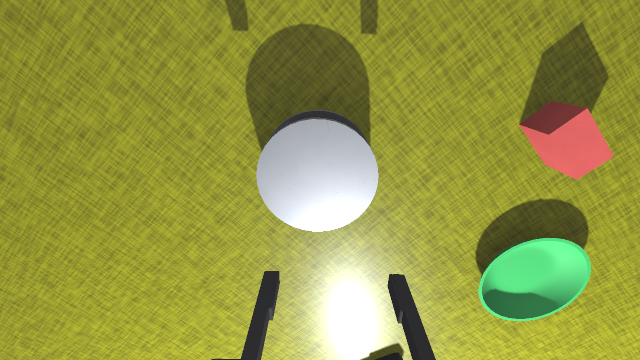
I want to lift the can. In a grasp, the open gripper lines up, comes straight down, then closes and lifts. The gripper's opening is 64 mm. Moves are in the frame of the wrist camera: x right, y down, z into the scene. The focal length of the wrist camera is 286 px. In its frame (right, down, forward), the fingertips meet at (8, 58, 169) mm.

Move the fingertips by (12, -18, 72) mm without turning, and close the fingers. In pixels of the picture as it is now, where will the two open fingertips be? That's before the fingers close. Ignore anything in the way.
(306, 226) and (382, 228)

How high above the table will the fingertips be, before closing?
13 mm

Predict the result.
The fingers miss it, and close on air.
